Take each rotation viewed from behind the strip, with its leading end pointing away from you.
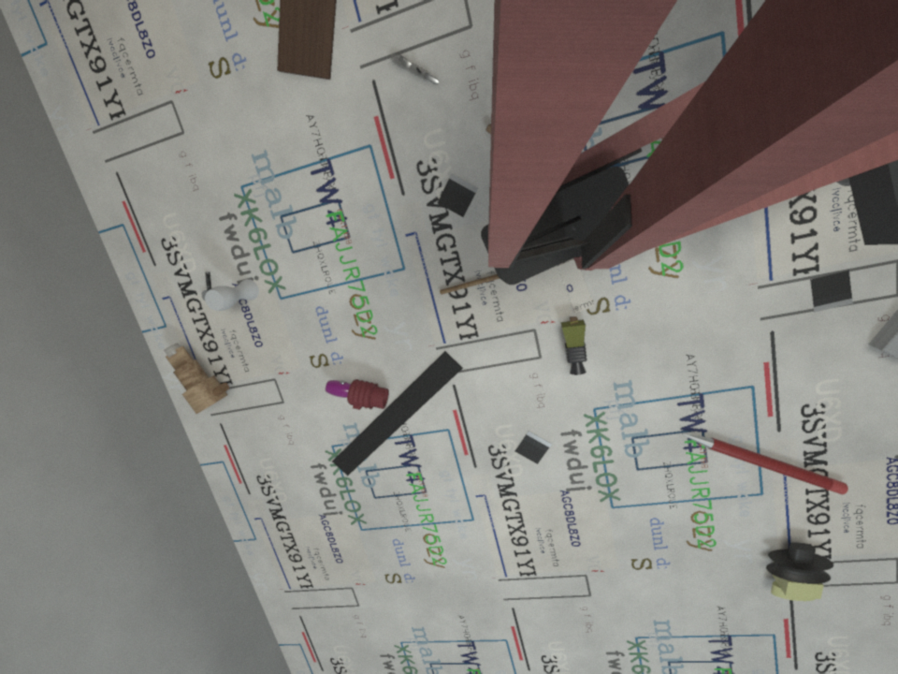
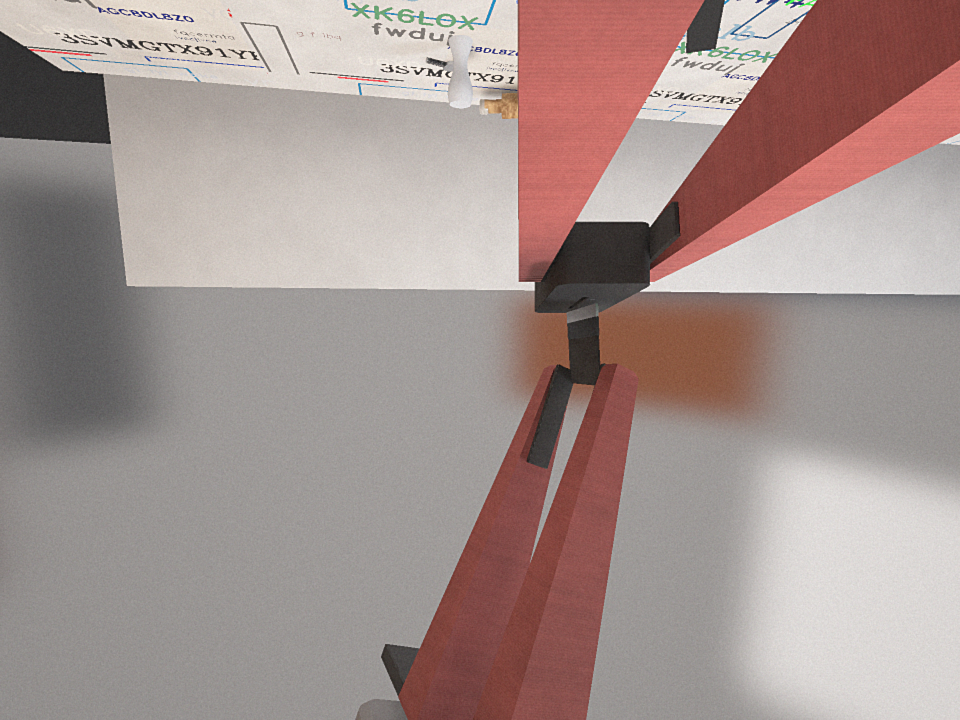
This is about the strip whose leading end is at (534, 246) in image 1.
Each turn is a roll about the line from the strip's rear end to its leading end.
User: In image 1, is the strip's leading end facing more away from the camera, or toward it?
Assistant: away

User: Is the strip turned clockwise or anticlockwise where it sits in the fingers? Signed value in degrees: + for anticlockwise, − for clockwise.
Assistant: 15

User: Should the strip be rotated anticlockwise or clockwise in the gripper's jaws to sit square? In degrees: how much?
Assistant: clockwise, 15°
